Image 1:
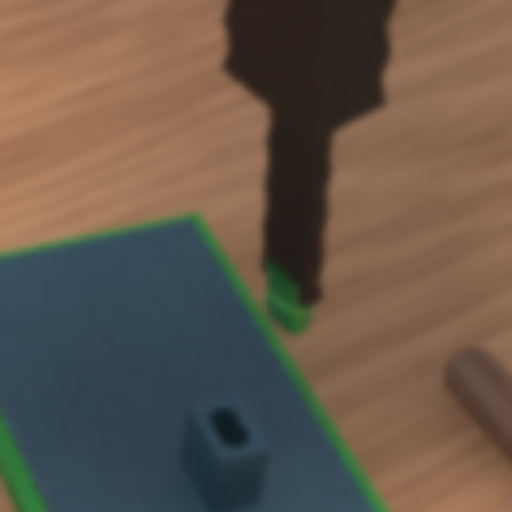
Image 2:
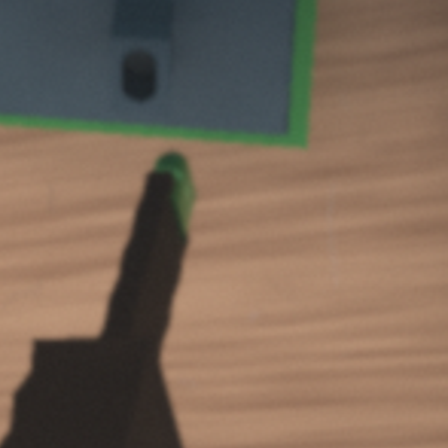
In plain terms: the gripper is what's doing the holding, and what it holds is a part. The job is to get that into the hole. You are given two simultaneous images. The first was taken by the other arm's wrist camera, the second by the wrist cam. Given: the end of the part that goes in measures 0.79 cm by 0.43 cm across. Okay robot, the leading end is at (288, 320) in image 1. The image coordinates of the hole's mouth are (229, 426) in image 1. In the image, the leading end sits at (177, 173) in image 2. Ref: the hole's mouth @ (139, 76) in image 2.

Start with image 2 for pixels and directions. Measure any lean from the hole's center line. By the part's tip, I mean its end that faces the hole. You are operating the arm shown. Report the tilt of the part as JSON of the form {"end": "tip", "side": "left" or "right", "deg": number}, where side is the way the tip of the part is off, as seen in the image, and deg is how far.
{"end": "tip", "side": "right", "deg": 7}
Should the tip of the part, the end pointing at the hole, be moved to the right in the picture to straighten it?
No
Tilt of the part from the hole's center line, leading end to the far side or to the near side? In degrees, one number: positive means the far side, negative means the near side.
0
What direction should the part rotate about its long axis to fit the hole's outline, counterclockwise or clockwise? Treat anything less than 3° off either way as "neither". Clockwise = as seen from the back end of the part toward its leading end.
clockwise
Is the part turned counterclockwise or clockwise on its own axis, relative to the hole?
counterclockwise
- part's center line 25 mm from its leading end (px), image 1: (296, 187)
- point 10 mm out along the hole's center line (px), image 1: (238, 378)
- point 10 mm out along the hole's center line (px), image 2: (135, 116)
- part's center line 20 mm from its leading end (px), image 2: (150, 273)
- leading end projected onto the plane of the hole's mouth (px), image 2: (182, 85)
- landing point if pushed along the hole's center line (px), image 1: (266, 422)
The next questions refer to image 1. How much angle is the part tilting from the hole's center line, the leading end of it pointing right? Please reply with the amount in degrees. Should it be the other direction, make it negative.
6
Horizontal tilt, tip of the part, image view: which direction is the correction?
Left
